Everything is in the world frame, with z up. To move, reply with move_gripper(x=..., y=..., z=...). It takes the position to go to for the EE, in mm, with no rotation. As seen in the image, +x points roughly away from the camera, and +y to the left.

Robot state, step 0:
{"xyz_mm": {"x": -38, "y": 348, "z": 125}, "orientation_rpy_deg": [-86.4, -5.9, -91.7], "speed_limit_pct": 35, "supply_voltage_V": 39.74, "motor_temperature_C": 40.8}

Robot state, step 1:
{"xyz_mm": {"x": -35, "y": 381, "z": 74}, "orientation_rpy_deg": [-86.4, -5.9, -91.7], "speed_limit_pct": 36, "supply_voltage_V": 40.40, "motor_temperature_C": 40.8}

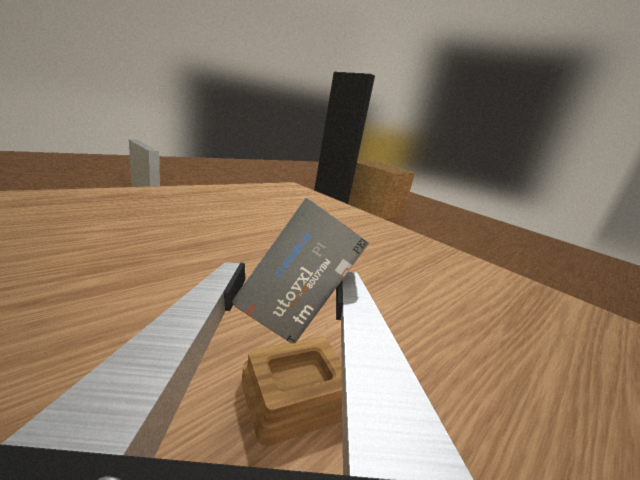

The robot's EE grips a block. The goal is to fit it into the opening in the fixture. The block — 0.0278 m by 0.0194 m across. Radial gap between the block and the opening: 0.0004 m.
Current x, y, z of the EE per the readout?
{"x": -35, "y": 381, "z": 74}
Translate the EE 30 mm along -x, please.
move_gripper(x=-65, y=381, z=74)
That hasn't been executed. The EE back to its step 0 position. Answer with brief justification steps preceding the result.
Now at {"x": -35, "y": 381, "z": 74}
Move by {"x": -3, "y": -33, "z": 51}
x: -35 - 3 = -38
y: 381 - 33 = 348
z: 74 + 51 = 125
So: move_gripper(x=-38, y=348, z=125)
